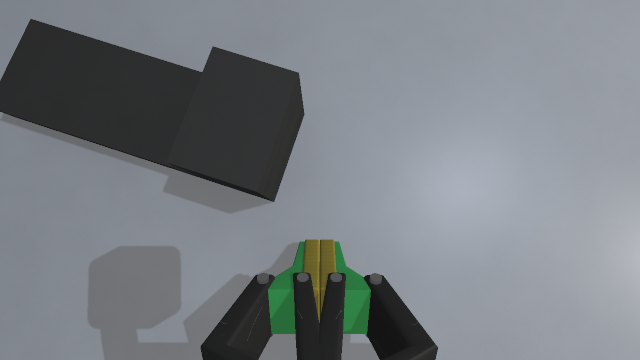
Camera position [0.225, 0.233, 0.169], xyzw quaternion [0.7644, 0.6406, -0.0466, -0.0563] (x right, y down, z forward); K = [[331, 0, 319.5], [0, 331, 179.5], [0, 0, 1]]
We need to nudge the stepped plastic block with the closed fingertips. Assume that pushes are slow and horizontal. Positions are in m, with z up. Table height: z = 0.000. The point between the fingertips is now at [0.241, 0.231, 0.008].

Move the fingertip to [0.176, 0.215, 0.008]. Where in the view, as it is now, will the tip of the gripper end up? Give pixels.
[265, 136]

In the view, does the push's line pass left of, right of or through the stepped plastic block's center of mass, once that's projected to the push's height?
Right of it

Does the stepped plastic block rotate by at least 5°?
Yes.
